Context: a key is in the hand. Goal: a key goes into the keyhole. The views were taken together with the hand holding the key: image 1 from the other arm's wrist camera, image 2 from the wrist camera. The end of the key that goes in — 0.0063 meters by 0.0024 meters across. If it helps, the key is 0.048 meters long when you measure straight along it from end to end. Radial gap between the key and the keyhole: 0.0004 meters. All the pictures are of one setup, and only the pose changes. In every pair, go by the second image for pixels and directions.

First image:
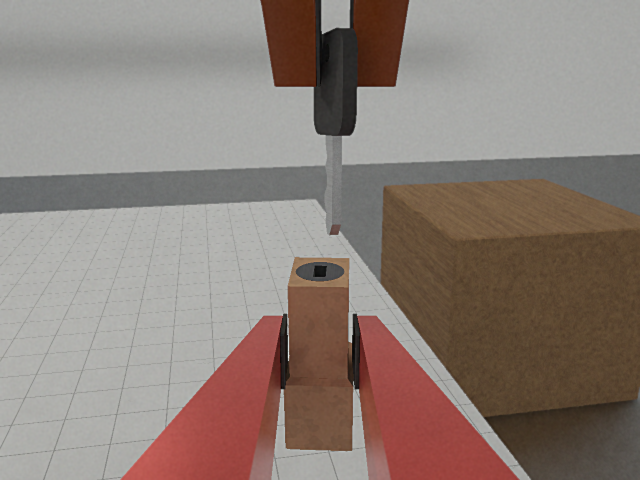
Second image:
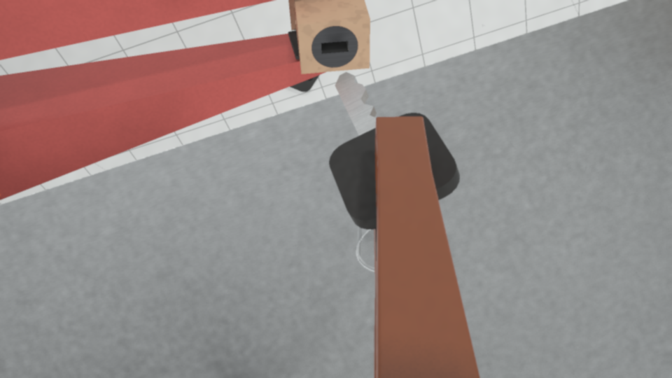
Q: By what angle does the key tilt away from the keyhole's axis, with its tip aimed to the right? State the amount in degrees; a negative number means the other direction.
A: -9
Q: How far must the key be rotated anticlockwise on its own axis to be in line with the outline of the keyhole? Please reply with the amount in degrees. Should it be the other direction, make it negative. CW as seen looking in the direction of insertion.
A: -20
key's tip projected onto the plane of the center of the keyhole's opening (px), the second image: [340, 57]

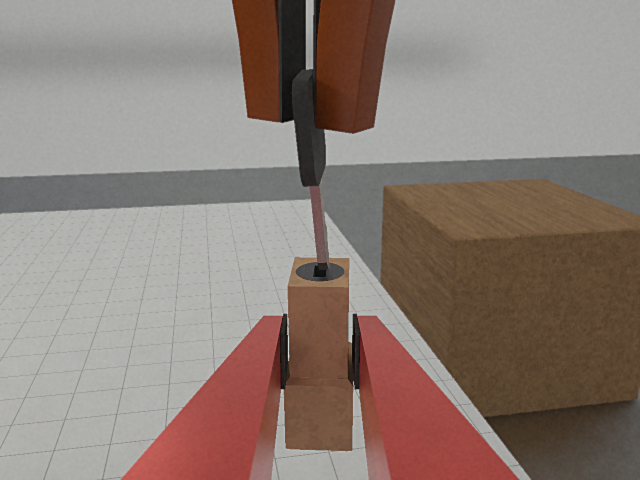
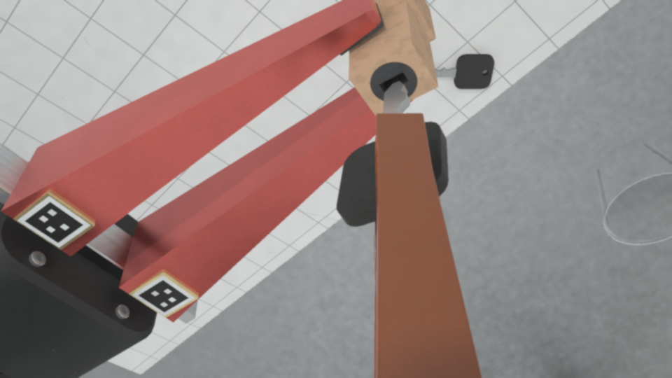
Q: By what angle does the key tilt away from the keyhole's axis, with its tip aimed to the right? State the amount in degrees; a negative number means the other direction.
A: 5
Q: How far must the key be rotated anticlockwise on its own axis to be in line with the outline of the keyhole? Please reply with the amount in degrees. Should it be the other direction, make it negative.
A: 3
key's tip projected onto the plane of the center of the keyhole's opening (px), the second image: [397, 84]

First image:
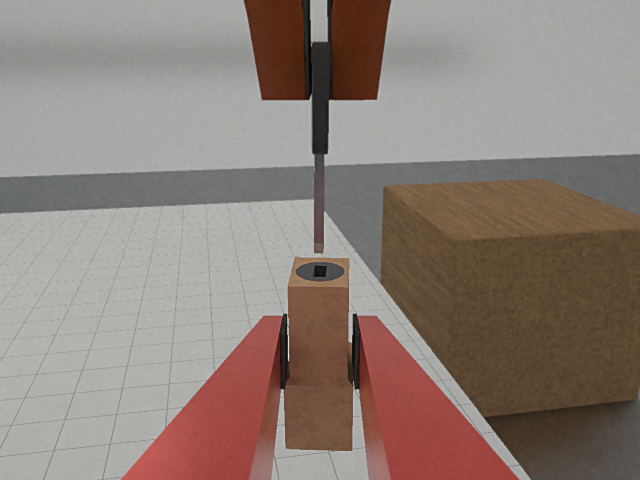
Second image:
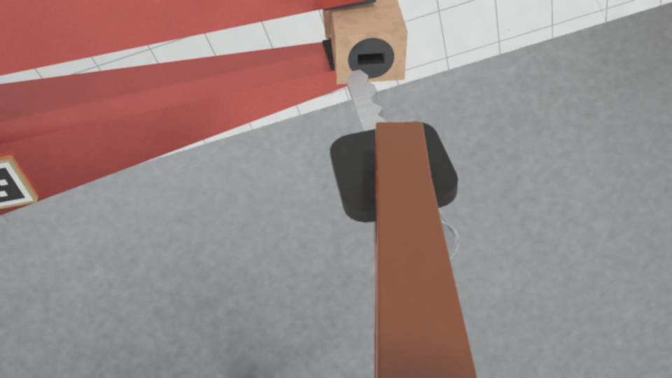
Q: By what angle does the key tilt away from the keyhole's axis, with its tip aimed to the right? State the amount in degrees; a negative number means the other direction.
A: -6
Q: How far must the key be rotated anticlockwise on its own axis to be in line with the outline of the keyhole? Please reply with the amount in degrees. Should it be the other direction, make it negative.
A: -5
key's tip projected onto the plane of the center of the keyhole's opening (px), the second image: [354, 59]

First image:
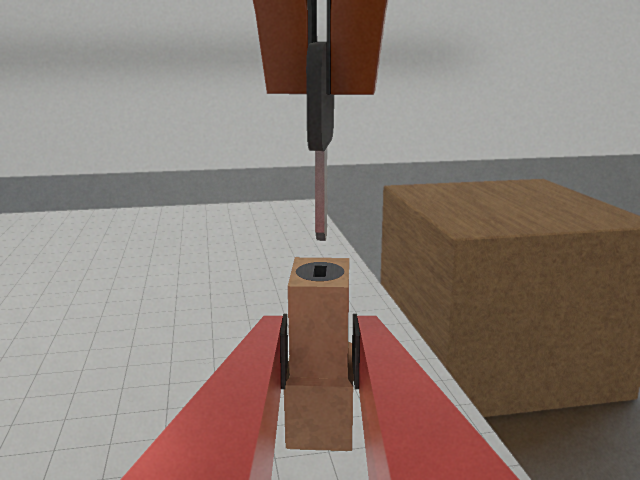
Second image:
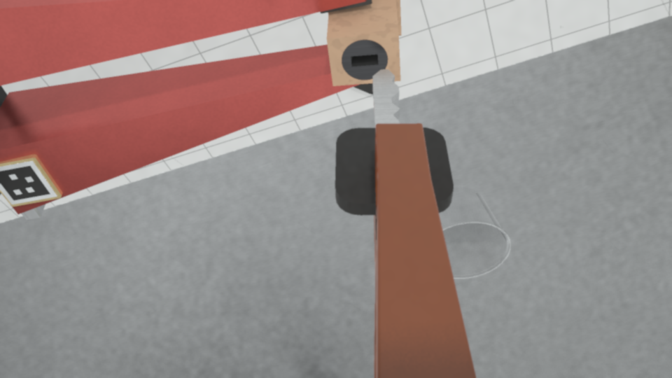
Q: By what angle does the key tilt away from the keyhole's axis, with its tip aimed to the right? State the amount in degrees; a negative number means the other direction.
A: -1
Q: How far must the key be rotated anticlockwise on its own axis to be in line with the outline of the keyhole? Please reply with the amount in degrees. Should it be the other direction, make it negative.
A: 5
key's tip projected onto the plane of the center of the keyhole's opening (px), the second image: [383, 59]
